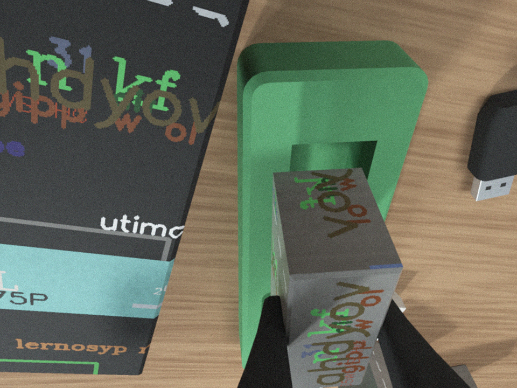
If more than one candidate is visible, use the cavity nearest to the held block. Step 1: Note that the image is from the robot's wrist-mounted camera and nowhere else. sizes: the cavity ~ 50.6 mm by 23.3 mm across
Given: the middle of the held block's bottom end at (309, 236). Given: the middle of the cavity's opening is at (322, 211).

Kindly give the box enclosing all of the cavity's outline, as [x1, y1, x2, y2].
[280, 140, 377, 267]
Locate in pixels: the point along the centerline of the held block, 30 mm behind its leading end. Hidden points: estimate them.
(331, 337)
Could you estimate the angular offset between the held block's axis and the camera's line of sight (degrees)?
49°
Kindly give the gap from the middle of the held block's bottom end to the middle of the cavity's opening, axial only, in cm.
1.26 cm
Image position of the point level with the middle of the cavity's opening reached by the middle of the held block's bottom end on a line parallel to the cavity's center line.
(300, 205)
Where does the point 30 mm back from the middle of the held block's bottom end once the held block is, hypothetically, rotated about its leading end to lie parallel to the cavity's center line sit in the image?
(338, 336)
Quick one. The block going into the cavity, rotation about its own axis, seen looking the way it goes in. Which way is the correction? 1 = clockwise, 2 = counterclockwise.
1
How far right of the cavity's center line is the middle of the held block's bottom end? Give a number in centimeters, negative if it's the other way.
-0.59
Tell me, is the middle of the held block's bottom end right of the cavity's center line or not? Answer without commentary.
No
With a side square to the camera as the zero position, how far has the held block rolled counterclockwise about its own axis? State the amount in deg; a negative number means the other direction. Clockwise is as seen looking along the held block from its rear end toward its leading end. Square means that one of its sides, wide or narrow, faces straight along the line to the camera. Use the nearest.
-13
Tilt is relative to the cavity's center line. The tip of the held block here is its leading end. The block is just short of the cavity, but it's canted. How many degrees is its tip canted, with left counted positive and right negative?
-3°
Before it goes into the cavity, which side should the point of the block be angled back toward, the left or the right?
It should be angled back toward the left.
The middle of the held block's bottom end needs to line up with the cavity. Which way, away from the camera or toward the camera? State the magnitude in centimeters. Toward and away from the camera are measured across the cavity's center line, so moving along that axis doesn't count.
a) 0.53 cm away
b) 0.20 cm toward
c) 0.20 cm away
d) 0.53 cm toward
a
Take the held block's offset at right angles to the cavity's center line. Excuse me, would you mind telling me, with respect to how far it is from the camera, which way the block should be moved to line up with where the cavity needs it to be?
Farther from the camera
